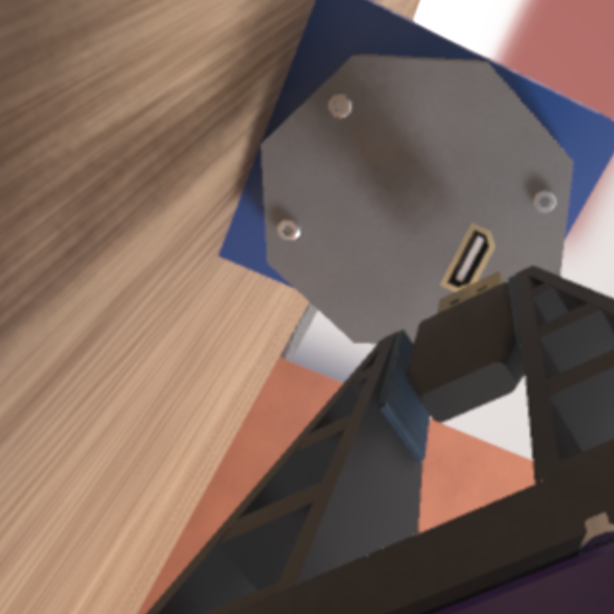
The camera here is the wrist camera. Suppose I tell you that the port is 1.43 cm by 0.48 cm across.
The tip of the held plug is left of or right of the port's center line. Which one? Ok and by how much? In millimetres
right, 1 mm
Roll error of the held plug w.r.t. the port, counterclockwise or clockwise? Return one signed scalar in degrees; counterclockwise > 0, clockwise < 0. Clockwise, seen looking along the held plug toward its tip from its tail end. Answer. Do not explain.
-35.5
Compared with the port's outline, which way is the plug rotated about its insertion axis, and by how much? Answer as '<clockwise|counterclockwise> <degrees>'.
clockwise 35.5
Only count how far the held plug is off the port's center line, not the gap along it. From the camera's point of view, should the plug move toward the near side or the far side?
Toward the near side.
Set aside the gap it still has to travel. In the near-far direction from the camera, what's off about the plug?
It's too far from the camera.
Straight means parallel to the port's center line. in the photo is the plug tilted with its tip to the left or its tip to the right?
right
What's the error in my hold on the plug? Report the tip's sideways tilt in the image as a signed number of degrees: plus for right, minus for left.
1.7°
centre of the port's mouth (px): (469, 260)
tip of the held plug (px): (474, 293)
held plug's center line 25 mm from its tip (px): (469, 376)
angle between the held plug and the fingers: 1.7 deg
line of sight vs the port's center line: 26.4 deg
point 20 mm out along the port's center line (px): (468, 311)
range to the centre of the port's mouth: 10.7 cm
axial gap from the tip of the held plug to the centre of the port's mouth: 7 mm
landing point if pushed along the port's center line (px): (474, 275)
